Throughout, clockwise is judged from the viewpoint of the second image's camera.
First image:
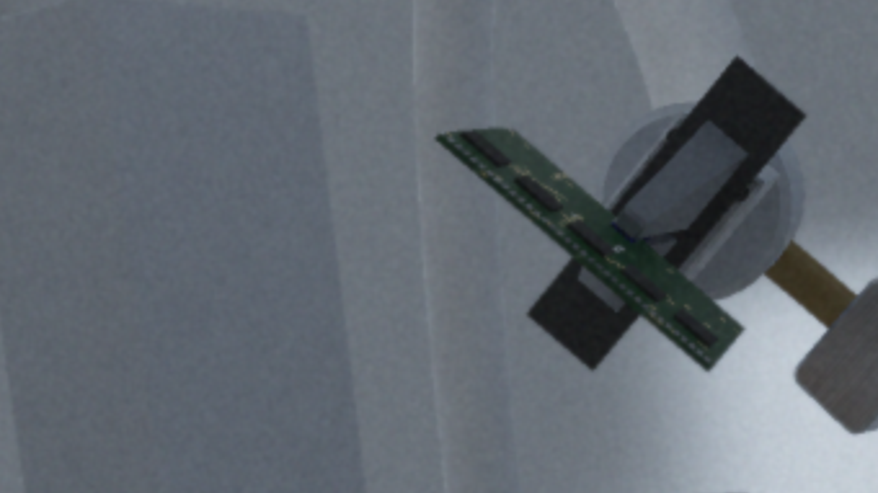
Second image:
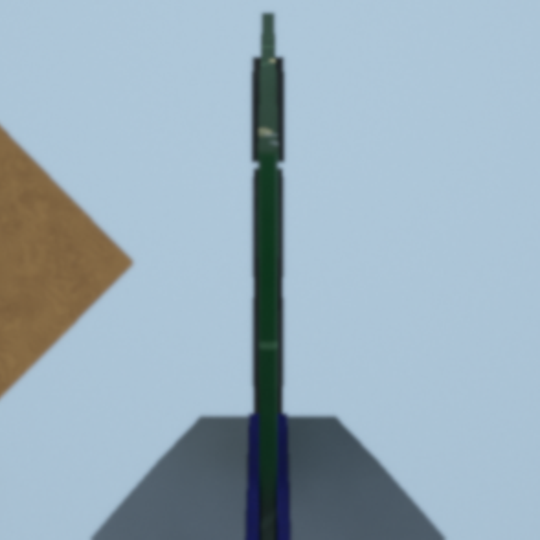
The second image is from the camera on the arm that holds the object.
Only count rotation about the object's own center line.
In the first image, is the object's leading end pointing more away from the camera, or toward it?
toward
